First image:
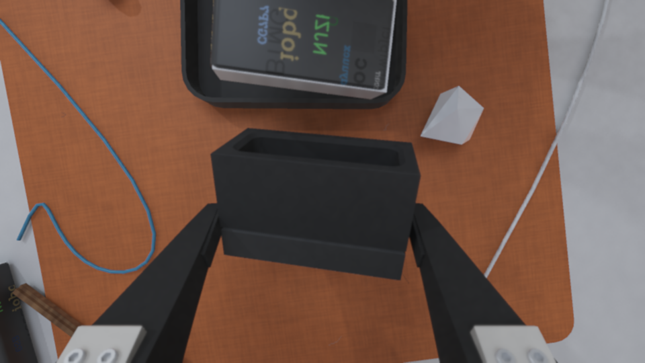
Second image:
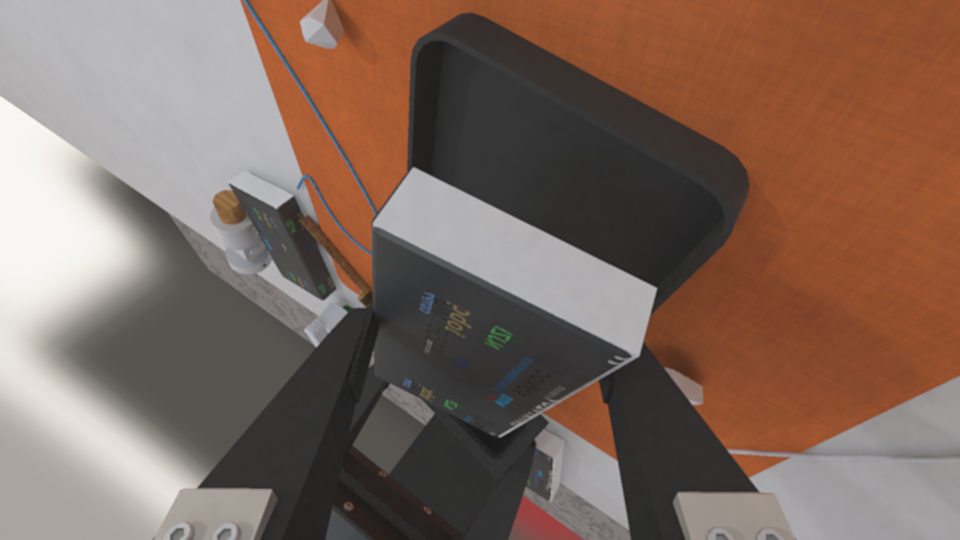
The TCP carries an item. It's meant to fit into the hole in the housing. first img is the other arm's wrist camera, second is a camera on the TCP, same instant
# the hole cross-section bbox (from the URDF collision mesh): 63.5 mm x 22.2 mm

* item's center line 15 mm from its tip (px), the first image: (303, 43)

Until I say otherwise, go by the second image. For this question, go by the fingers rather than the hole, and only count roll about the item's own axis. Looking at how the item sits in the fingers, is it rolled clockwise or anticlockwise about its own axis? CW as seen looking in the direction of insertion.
clockwise
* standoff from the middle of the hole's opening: 23.9 mm
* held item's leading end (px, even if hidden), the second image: (445, 386)
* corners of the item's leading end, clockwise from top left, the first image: (210, 68), (385, 92), (369, 99), (218, 79)
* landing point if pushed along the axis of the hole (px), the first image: (300, 147)

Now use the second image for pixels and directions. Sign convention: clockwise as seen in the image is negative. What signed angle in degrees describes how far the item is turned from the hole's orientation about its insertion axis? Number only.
19

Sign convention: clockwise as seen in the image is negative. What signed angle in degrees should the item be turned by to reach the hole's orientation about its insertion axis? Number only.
-19
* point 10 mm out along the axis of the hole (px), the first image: (320, 122)
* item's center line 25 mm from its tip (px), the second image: (453, 371)
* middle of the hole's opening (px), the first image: (319, 147)
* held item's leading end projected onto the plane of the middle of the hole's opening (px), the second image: (451, 385)

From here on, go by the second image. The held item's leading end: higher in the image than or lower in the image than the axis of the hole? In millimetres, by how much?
3.3 mm higher
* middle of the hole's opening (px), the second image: (466, 392)

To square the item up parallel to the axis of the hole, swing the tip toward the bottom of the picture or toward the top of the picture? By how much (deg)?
15° up

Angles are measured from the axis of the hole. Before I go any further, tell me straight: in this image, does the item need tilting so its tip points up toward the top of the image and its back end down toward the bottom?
Yes
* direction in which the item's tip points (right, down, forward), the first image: [-0.09, 0.99, 0.10]

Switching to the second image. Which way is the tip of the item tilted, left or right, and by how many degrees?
Left, 14 degrees

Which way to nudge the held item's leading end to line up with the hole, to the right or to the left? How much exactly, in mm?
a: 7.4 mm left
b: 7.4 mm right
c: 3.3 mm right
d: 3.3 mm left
b

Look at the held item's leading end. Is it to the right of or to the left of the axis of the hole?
left
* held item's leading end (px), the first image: (300, 85)
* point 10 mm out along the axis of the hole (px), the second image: (464, 393)
